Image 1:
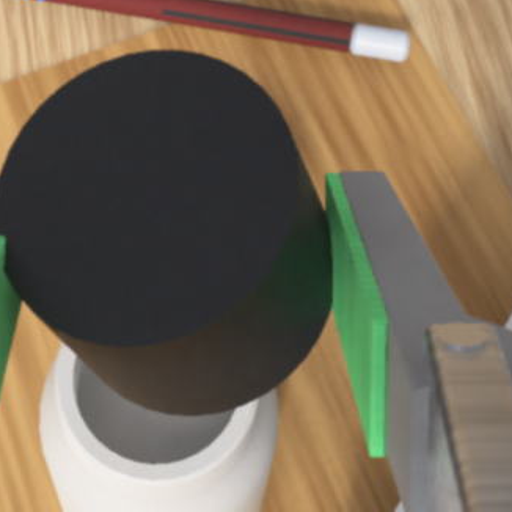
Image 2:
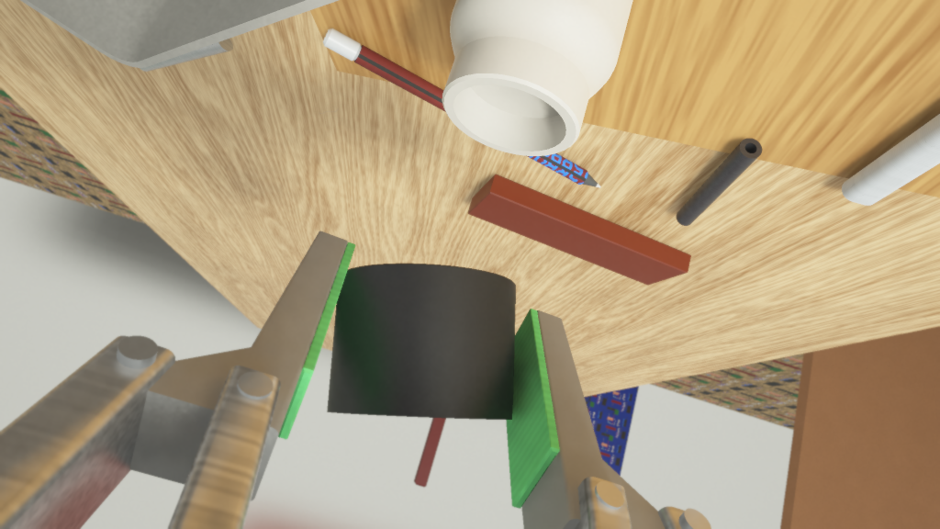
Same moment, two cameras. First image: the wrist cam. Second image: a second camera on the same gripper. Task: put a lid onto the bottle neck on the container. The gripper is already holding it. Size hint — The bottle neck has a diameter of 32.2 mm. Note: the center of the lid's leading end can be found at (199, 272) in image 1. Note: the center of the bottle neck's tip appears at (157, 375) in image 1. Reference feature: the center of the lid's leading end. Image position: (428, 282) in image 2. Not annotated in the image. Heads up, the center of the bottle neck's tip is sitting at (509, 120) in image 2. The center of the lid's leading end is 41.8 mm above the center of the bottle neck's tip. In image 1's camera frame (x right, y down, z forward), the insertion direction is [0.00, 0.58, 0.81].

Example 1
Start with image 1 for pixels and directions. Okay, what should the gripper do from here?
Swing the lid's tail end 14.7 degrees to the right, pivoting on its leading end. Move the lid 6 mm to the left and 1 mm nearer to the camera. Then push it straight on.
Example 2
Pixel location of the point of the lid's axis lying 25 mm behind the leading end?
(147, 194)
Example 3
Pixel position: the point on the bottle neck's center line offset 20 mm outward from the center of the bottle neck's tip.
(155, 333)
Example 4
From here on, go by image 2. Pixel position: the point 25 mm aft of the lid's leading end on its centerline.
(421, 405)
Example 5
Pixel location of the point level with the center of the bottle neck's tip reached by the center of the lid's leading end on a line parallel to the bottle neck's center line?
(483, 111)
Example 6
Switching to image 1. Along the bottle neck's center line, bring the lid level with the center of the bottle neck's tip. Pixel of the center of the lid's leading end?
(196, 369)
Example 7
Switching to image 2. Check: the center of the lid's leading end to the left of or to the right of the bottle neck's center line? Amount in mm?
Left, 6 mm
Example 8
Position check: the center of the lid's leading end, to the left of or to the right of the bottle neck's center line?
Left
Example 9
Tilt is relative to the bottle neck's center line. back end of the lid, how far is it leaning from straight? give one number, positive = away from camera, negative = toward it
+3.4°
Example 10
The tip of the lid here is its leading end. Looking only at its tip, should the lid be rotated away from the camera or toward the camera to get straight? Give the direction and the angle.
Away from the camera, 3.4°
